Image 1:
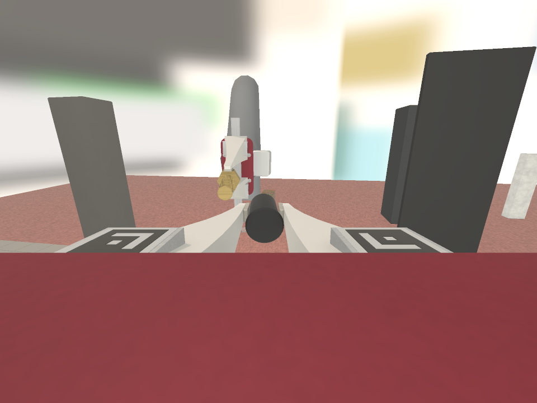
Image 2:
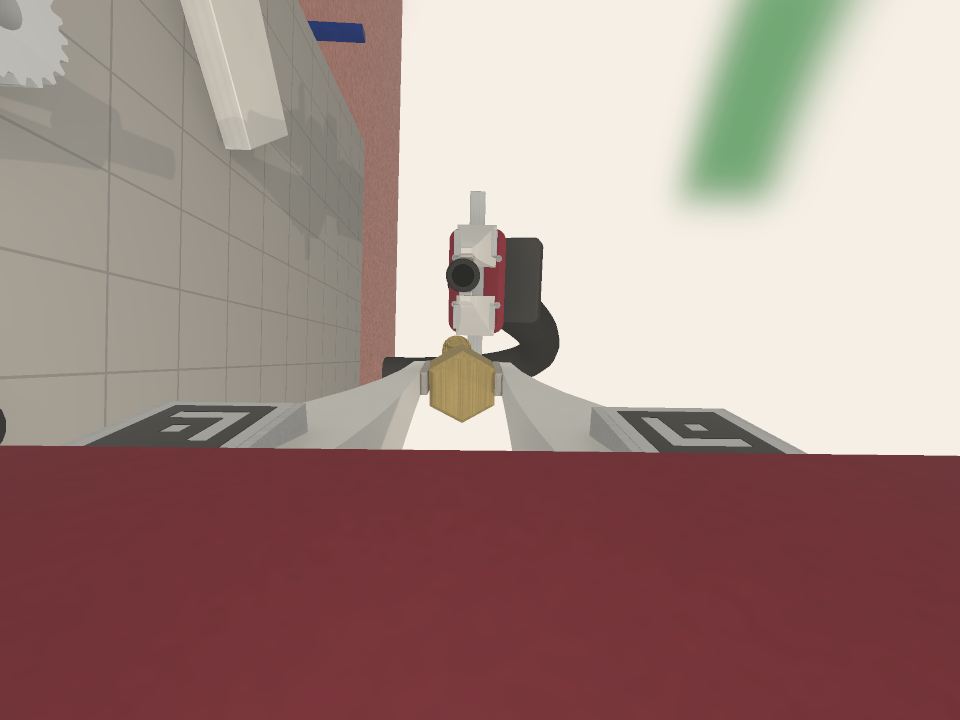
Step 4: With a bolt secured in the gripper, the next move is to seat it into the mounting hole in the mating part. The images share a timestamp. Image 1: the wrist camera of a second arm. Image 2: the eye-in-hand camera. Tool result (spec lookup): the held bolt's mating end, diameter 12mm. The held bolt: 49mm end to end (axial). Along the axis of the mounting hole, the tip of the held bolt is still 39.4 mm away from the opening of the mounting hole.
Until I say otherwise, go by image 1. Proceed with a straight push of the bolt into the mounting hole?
No. Tilt the bolt's rear end 3 deg to the right, pivoting on its tip. Shift the bolt 27 mm to the right and 10 mm toward the viewer. Then slide it straight in.
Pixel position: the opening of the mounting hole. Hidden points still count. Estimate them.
(263, 205)
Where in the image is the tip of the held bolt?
(224, 193)
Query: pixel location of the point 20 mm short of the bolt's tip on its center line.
(226, 186)
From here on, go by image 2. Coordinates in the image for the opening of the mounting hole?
(463, 275)
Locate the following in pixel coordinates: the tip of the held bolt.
(456, 349)
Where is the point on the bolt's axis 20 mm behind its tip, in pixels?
(458, 362)
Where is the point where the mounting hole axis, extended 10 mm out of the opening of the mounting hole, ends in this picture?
(464, 275)
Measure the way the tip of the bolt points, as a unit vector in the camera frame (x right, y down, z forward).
[-0.09, -0.25, 0.96]
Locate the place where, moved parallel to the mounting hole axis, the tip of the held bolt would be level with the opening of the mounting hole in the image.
(456, 334)
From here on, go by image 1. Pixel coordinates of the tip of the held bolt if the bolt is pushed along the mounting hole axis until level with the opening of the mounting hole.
(215, 211)
